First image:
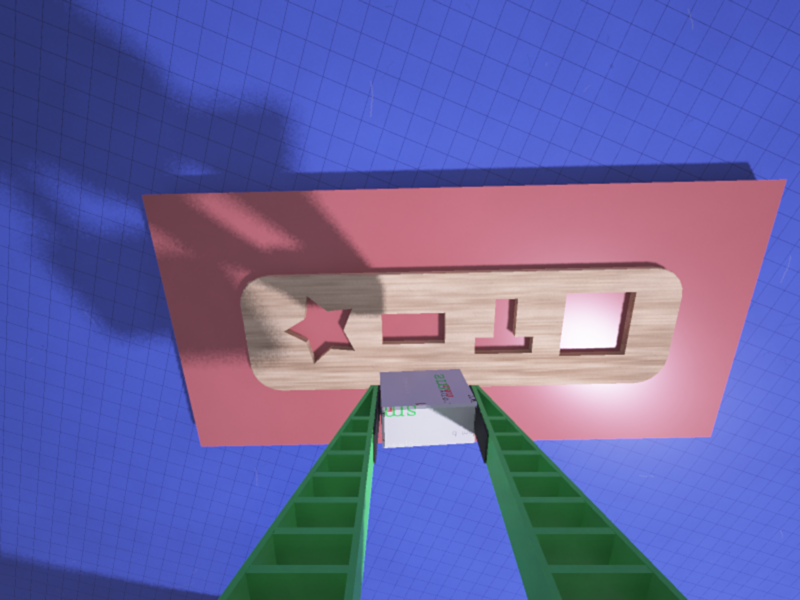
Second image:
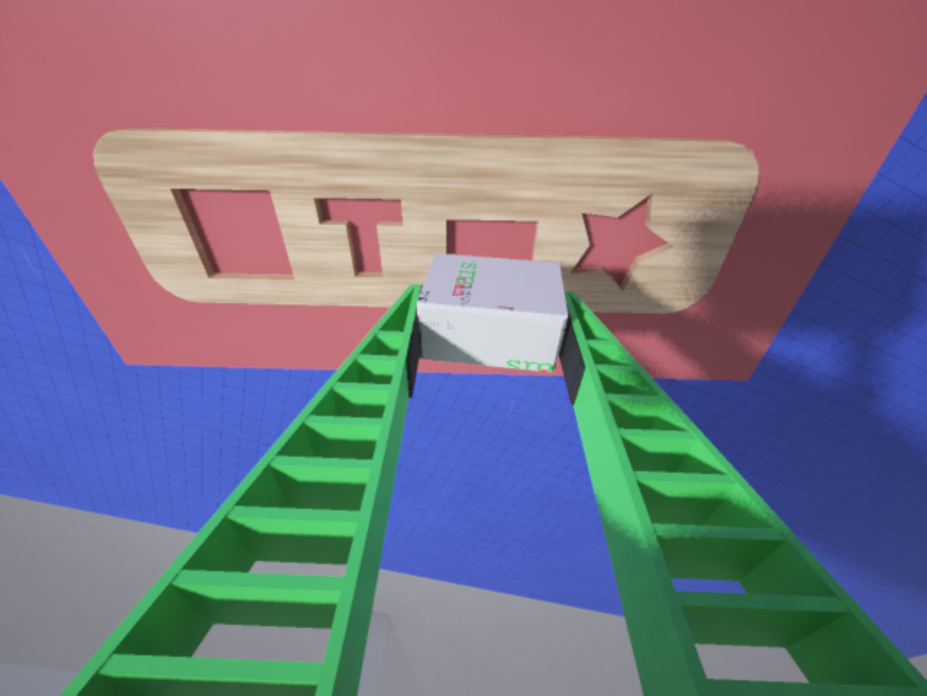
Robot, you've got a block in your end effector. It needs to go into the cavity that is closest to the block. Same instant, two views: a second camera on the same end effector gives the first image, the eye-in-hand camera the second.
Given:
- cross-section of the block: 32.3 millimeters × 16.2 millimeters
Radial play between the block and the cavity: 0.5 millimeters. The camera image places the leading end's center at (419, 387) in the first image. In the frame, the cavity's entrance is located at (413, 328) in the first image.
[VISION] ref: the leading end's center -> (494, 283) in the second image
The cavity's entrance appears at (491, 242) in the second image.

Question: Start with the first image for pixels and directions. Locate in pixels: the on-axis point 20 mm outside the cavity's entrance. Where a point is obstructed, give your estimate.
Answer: (415, 345)
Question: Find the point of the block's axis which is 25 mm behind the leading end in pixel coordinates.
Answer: (429, 426)
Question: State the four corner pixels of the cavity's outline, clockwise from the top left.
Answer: (380, 314), (445, 312), (445, 343), (382, 344)
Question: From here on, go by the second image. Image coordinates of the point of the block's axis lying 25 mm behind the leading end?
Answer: (488, 339)
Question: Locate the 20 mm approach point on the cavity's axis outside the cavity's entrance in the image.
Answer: (492, 268)
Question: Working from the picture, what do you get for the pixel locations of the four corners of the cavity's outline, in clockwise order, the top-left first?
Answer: (445, 219), (538, 221), (533, 265), (446, 263)
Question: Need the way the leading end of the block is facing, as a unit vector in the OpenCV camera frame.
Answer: [0.11, -0.63, 0.77]
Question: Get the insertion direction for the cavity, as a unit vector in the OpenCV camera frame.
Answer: [0.03, -0.62, 0.78]
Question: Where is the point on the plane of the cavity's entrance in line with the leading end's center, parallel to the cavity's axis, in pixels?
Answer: (490, 223)
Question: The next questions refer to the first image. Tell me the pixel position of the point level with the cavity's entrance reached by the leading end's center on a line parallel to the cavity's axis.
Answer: (415, 342)
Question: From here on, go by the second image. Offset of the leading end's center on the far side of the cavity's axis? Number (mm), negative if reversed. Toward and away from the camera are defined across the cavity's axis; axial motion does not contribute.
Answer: -7.6
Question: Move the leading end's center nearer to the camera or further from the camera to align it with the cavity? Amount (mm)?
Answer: Further, 7.6 mm
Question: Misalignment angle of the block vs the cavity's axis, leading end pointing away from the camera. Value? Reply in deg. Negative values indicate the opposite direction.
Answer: 0
